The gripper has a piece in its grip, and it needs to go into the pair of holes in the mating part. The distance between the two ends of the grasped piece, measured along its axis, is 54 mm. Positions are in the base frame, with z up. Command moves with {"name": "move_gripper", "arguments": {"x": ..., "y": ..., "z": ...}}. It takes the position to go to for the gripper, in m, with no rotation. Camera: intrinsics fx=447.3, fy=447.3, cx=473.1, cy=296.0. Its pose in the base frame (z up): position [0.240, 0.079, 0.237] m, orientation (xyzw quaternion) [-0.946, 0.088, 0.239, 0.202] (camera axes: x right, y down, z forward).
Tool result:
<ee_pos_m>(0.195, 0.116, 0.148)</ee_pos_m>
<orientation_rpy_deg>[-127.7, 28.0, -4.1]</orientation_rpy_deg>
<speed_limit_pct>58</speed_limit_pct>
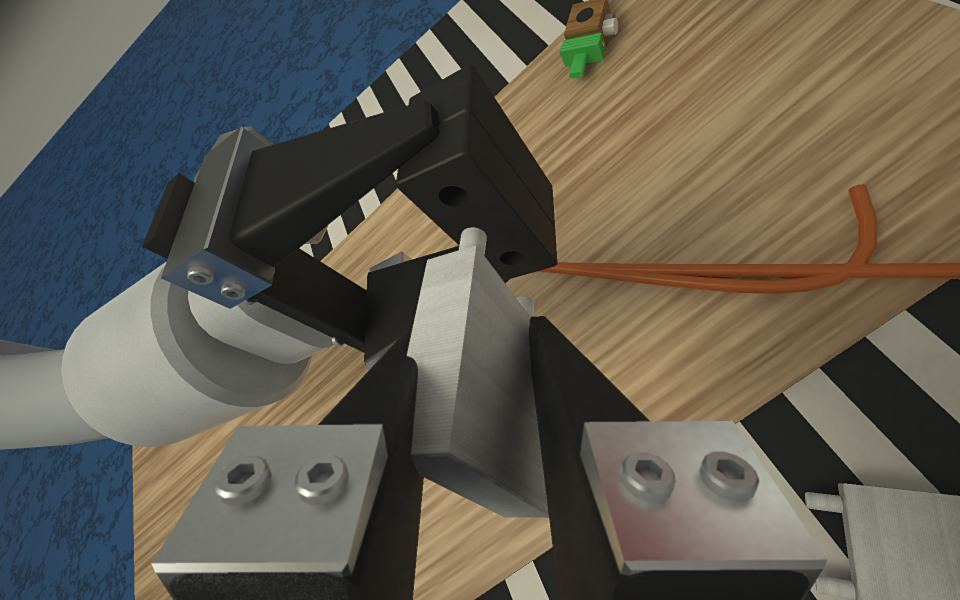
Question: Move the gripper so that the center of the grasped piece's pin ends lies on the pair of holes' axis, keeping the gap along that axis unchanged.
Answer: {"name": "move_gripper", "arguments": {"x": 0.195, "y": 0.117, "z": 0.157}}
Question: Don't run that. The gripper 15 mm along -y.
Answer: {"name": "move_gripper", "arguments": {"x": 0.195, "y": 0.101, "z": 0.148}}
